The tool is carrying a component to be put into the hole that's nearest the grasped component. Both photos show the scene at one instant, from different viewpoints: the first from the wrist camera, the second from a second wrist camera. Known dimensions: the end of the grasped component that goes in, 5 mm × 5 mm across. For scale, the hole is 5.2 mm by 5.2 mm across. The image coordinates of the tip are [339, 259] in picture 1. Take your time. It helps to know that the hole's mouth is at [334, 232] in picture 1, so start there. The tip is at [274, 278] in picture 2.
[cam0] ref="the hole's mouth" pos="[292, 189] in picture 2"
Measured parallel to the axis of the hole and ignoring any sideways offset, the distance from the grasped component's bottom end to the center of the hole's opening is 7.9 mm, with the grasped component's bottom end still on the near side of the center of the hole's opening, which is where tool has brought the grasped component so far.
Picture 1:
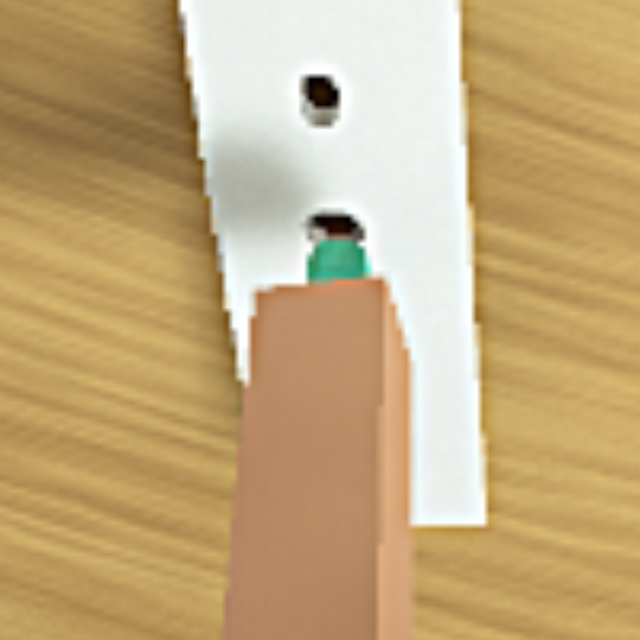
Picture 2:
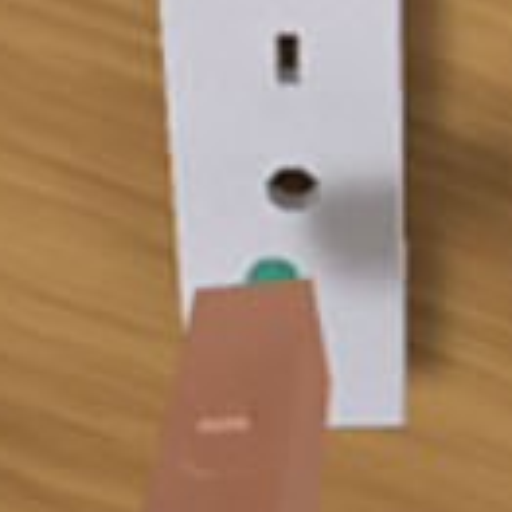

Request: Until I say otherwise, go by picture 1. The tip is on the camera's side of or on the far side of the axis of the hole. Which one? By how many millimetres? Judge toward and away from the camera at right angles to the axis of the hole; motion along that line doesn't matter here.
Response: camera's side, 4 mm
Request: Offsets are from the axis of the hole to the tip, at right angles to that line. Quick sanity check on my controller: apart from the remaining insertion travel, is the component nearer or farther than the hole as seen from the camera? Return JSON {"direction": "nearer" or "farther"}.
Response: {"direction": "nearer"}
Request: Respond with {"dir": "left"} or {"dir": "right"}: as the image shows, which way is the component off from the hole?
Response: {"dir": "right"}
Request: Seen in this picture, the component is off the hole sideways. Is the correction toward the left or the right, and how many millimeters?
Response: Toward the left, 1 mm
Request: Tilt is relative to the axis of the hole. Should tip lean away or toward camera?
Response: away
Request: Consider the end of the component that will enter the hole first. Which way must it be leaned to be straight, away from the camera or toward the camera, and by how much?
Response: Away from the camera, 3°
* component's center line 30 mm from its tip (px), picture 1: [324, 547]
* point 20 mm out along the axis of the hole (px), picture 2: [275, 337]
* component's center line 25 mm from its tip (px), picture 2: [238, 480]
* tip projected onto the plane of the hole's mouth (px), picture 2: [280, 223]
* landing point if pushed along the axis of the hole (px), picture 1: [345, 198]
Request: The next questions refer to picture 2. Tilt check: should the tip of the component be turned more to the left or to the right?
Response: left
